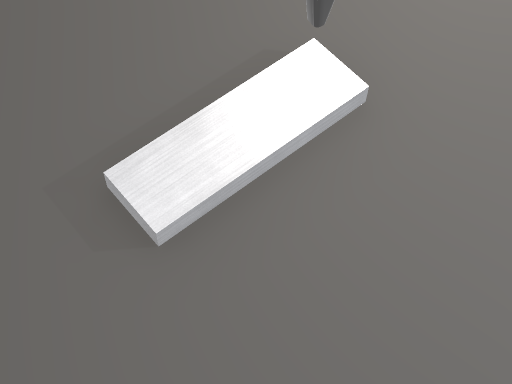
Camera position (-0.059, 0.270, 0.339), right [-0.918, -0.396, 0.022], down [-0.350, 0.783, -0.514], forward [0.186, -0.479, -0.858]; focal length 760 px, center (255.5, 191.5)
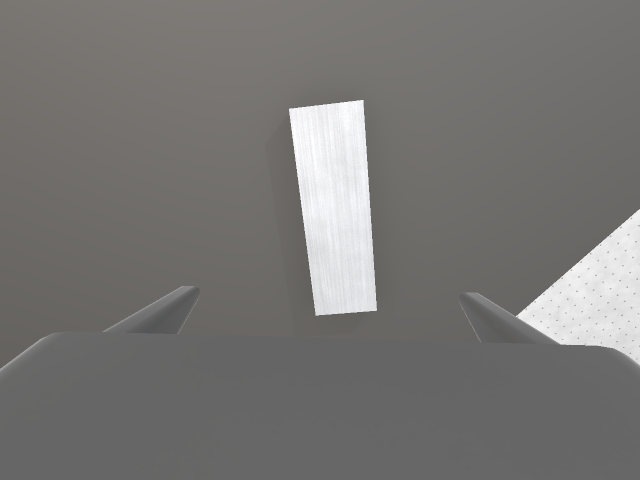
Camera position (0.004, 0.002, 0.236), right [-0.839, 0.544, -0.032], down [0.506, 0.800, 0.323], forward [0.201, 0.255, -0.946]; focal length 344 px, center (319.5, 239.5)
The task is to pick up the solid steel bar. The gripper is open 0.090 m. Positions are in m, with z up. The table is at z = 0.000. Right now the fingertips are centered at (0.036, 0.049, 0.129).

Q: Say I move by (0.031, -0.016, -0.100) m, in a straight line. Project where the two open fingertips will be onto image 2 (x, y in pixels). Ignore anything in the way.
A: (202, 222) and (345, 225)

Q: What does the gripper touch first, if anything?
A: Nothing

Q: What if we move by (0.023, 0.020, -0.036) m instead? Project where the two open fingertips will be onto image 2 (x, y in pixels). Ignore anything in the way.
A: (216, 311) and (406, 316)

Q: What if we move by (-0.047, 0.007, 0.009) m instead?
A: (321, 249) and (624, 256)

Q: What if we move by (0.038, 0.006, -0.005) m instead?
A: (139, 343) and (370, 350)

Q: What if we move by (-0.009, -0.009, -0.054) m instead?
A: (242, 217) and (428, 220)

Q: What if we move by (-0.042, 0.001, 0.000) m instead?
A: (299, 233) and (579, 238)

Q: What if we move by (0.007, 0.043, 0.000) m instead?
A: (257, 384) and (492, 391)

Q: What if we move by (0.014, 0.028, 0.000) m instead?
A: (218, 366) and (457, 373)

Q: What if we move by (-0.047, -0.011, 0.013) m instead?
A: (288, 205) and (617, 210)
